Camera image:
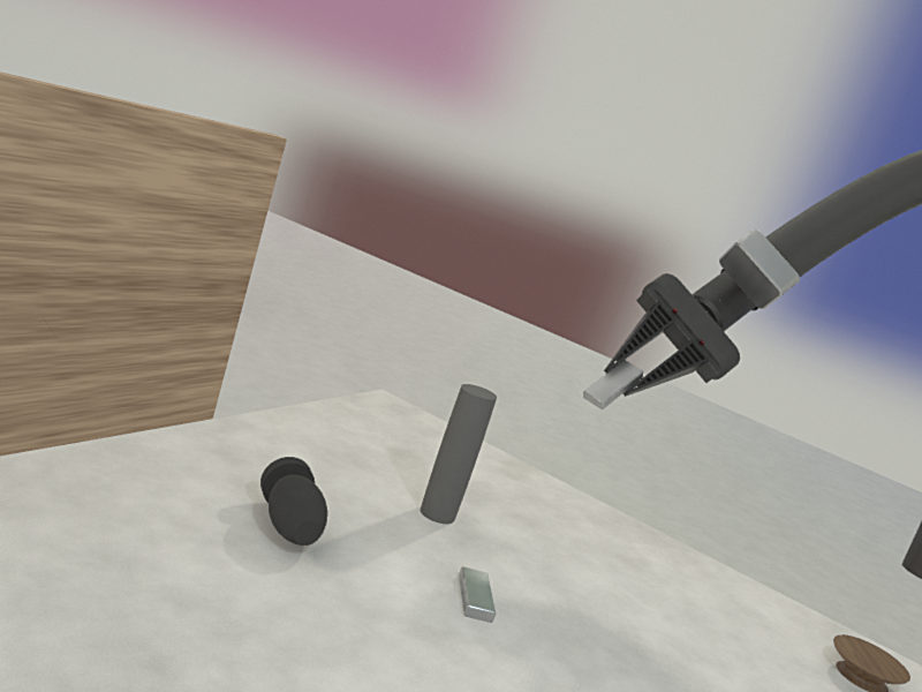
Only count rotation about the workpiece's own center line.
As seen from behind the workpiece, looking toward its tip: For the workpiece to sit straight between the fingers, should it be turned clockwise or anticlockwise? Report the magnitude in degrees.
anticlockwise, 28°
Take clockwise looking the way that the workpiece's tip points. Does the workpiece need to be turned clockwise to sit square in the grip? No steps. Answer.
no
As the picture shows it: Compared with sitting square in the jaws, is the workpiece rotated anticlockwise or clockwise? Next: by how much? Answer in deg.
anticlockwise, 28°
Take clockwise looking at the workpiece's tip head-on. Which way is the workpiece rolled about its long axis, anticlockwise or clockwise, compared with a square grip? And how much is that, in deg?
anticlockwise, 28°
